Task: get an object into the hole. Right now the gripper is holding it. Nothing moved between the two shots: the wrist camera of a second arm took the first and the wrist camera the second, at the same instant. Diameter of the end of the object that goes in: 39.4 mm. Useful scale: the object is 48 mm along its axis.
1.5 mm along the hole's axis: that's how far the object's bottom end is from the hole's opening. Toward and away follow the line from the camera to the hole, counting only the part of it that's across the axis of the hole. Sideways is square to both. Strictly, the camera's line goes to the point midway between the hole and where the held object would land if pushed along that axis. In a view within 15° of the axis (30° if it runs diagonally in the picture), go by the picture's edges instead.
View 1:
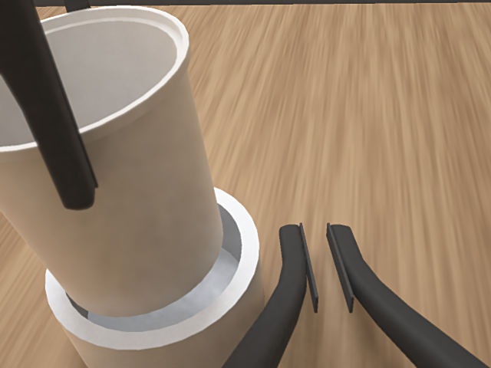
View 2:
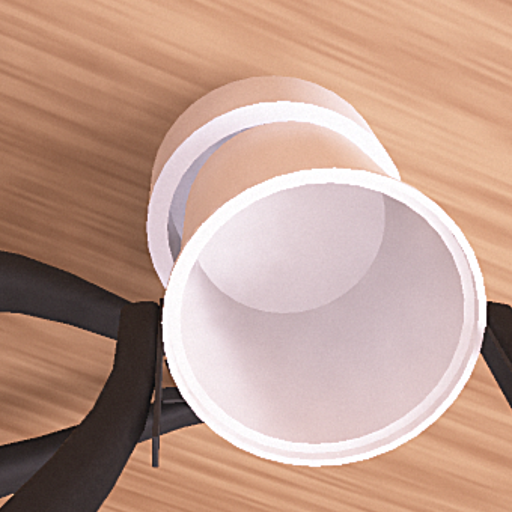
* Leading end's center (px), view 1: (142, 244)
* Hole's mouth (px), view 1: (153, 251)
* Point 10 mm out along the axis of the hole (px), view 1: (143, 223)
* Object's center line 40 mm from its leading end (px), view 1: (77, 106)
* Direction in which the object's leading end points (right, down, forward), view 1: [0.16, 0.72, 0.68]
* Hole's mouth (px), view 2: (277, 228)
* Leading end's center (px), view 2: (286, 221)
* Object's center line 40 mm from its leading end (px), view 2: (315, 302)
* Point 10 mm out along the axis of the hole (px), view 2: (282, 249)
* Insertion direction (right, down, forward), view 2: [0.00, -0.38, 0.93]
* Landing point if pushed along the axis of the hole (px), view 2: (286, 218)
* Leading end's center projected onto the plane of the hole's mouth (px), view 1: (143, 248)
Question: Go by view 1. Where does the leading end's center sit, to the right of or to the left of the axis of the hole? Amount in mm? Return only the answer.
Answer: Left, 1.8 mm
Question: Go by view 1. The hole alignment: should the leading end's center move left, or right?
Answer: Right
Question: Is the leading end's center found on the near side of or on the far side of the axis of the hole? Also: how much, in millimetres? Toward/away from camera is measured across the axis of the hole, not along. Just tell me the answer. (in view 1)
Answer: Far side, 2.0 mm
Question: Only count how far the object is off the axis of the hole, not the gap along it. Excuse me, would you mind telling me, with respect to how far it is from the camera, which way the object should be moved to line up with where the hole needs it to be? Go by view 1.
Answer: Nearer the camera
